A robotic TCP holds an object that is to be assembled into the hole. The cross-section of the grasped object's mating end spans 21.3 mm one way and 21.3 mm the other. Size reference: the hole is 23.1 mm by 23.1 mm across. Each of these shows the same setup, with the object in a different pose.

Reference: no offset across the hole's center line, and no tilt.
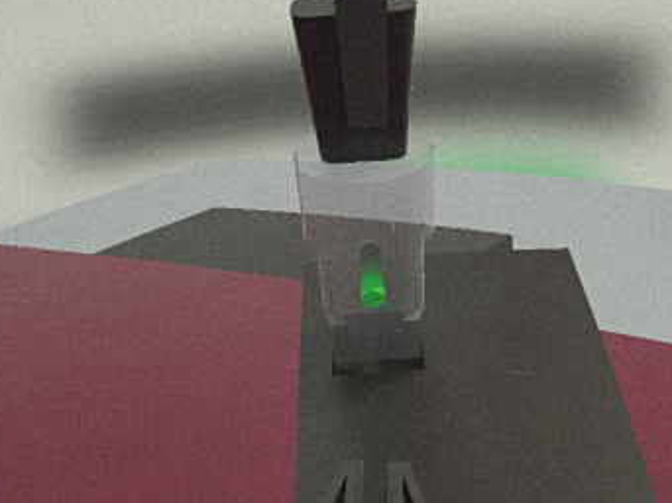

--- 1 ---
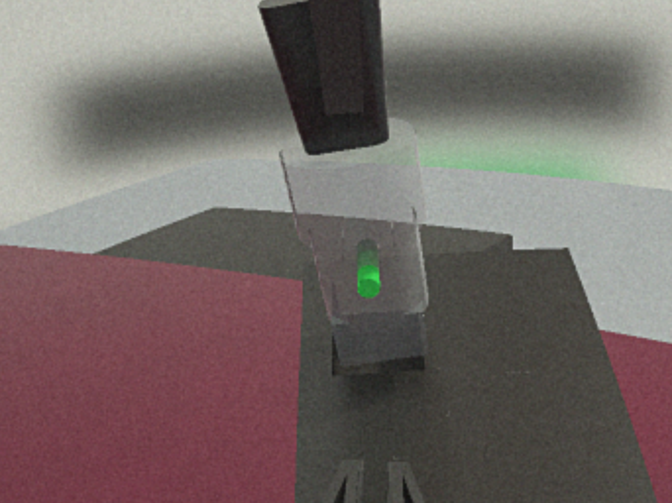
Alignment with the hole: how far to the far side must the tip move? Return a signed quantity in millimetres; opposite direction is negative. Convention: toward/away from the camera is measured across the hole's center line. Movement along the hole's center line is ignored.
3.3
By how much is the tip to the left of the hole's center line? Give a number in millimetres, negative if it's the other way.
-1.9
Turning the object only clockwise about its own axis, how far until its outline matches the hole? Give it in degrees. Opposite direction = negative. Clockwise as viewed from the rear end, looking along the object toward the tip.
0.0
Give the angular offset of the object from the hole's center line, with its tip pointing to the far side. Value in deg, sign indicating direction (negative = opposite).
-6.6
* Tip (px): (383, 336)

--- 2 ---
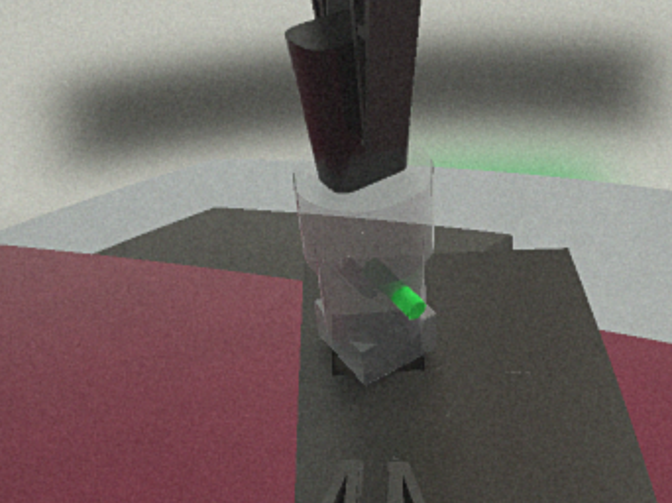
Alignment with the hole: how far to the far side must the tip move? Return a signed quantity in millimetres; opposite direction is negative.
2.0
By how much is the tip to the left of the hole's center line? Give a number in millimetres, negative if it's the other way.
-0.1
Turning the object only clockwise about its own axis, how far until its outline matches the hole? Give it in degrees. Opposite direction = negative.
31.3
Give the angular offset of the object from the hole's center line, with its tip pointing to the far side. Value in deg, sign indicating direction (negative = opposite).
3.9
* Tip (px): (377, 343)

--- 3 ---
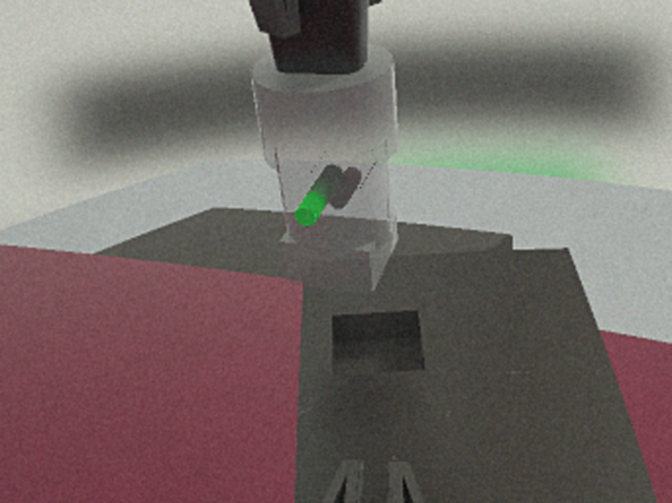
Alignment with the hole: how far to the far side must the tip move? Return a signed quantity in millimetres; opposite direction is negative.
-5.5
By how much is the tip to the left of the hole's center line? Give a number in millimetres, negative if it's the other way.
6.5
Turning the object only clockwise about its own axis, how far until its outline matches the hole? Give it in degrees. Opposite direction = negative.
-19.0
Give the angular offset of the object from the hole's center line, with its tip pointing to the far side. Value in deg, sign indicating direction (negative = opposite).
0.2
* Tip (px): (343, 263)
